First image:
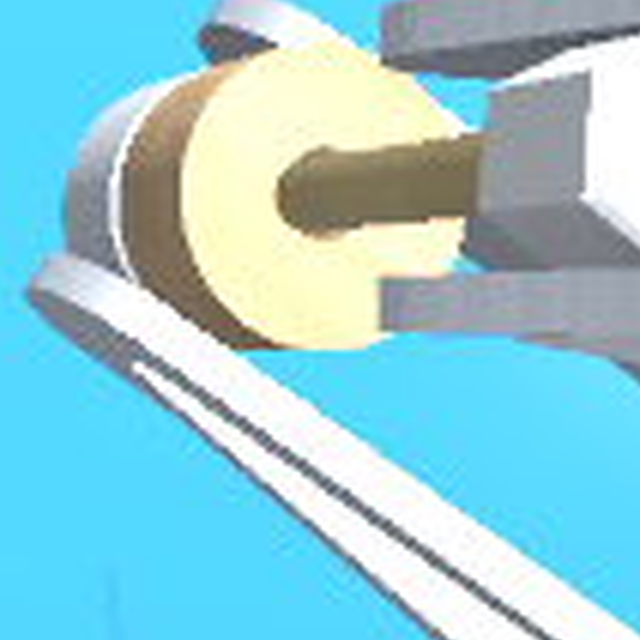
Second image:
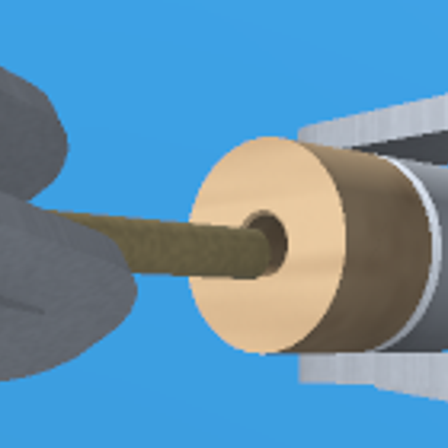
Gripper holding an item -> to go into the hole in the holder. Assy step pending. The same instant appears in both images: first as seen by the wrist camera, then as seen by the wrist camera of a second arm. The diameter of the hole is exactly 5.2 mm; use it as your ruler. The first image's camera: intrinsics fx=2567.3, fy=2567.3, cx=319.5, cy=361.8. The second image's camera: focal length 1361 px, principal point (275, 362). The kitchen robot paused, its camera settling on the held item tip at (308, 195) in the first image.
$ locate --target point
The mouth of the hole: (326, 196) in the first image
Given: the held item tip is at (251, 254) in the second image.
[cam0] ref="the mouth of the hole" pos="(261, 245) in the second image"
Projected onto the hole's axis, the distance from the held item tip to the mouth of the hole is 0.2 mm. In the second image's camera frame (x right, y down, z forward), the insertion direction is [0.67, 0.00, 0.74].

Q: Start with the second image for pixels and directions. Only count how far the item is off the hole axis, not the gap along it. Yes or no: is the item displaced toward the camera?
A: No

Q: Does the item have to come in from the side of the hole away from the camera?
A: Yes

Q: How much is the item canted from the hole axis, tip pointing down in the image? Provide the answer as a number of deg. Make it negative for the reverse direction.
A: -0.3
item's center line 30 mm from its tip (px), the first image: (556, 164)
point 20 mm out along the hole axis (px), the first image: (481, 175)
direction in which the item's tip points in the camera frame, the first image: [-0.39, -0.01, 0.92]
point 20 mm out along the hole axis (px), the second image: (70, 228)
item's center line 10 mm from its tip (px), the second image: (162, 247)
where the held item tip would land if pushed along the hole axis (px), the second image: (252, 254)
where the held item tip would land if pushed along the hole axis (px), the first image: (307, 196)

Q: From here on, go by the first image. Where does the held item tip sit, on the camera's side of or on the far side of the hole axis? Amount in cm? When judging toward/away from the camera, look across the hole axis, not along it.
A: camera's side, 0.1 cm
